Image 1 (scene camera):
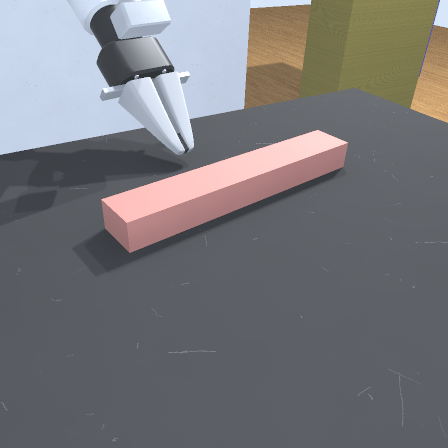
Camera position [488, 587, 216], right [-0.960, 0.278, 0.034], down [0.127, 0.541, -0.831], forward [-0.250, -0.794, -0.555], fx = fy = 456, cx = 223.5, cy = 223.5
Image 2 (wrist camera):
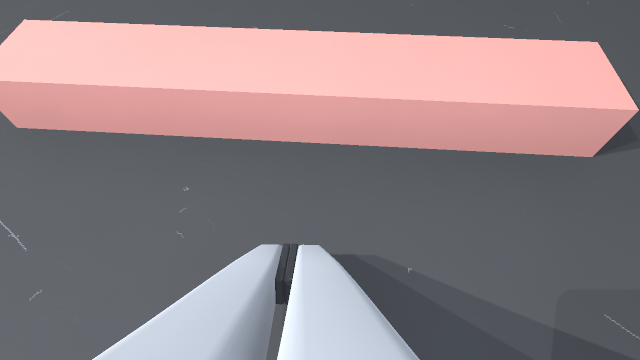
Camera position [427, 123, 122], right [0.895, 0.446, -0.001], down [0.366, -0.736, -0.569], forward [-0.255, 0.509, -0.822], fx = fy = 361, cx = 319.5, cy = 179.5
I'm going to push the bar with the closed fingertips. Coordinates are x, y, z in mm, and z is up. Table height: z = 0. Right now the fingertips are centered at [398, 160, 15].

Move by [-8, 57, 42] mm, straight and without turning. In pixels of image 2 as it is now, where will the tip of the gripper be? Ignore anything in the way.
[350, 34]

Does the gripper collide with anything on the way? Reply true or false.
false

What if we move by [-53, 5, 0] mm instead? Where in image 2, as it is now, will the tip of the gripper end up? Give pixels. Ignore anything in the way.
[169, 182]

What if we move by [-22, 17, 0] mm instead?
[259, 189]

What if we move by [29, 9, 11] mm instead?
[393, 254]
